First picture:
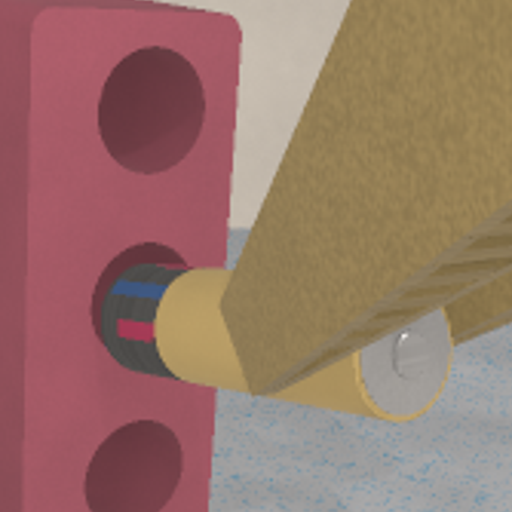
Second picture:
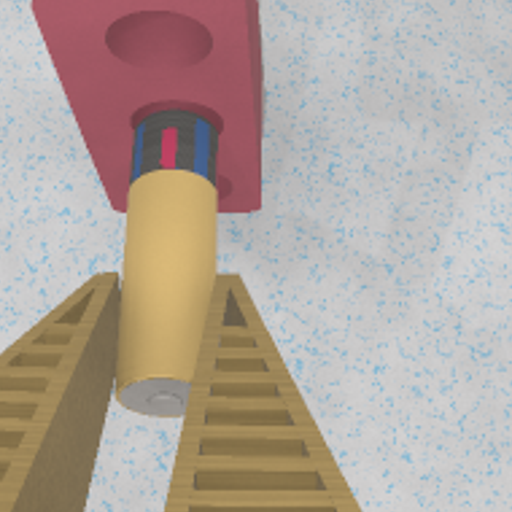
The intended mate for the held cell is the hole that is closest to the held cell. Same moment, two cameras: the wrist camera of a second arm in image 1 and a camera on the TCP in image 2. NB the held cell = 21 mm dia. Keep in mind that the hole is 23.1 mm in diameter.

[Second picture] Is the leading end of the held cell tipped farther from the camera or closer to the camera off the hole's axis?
farther
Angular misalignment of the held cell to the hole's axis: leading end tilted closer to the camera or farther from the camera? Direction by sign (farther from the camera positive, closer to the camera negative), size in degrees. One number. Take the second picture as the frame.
11
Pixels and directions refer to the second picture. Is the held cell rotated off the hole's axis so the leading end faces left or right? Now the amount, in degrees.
0 degrees
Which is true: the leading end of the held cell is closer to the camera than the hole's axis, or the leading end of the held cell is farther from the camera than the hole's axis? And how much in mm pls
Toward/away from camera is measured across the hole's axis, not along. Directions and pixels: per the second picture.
farther, 2.7 mm
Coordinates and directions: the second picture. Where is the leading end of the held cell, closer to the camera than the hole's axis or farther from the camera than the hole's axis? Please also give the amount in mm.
farther, 2.7 mm
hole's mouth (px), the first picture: (143, 301)
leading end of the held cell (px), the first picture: (146, 318)
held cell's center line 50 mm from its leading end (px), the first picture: (319, 341)
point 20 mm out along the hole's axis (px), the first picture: (203, 330)
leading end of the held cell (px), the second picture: (176, 136)
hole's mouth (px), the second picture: (177, 124)
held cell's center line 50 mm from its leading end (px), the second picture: (167, 314)
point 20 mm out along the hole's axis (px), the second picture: (173, 198)
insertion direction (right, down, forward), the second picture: [-0.01, -0.90, 0.43]
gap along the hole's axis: 2.0 mm
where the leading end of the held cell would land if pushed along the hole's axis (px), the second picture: (176, 129)
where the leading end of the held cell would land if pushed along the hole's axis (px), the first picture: (140, 315)
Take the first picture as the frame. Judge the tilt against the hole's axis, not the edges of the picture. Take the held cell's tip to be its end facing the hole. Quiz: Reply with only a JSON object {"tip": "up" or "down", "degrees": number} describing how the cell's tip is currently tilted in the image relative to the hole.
{"tip": "down", "degrees": 11}
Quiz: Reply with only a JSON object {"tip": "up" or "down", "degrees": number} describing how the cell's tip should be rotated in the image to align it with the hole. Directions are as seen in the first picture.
{"tip": "up", "degrees": 11}
